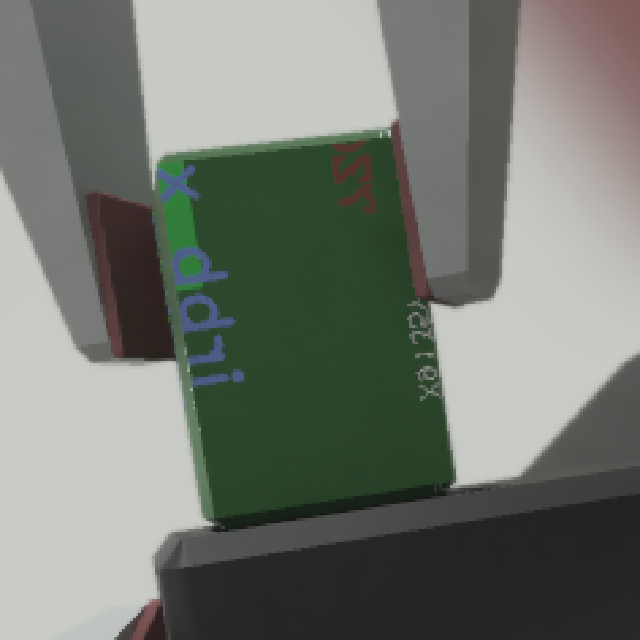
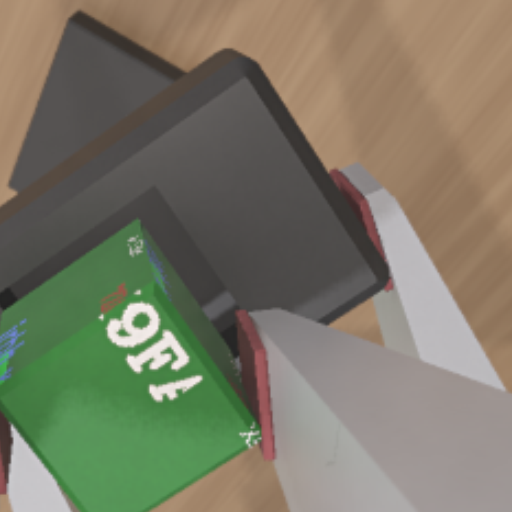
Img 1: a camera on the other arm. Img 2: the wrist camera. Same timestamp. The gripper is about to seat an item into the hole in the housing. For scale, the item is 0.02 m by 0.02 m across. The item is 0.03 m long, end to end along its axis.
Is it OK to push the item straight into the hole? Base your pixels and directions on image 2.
No. Move the item 1.7 mm right. Then guide it straight in.
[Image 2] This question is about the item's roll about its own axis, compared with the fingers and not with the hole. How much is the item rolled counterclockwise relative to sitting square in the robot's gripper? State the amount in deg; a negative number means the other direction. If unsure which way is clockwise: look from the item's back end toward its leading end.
27.5
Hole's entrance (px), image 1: [343, 508]
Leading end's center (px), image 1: [322, 510]
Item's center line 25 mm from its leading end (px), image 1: [277, 222]
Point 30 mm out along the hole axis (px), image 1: [289, 162]
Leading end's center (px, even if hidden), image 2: [116, 328]
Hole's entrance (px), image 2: [128, 319]
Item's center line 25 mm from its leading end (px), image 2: [126, 401]
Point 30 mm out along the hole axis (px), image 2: [144, 409]
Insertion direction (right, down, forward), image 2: [0.00, -0.32, 0.95]
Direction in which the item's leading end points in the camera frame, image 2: [0.00, -0.32, 0.95]
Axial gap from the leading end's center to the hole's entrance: 0.2 mm
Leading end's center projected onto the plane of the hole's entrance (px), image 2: [116, 328]
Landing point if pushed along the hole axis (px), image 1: [322, 511]
